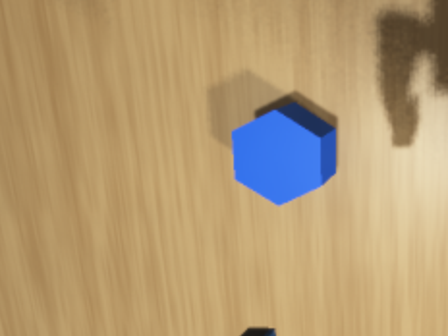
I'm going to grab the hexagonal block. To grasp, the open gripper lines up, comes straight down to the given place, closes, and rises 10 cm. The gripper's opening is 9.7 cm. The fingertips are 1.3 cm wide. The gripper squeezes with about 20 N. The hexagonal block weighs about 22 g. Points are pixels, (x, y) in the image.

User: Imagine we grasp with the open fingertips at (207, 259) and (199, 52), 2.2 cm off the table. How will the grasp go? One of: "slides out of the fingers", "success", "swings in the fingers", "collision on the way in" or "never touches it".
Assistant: never touches it
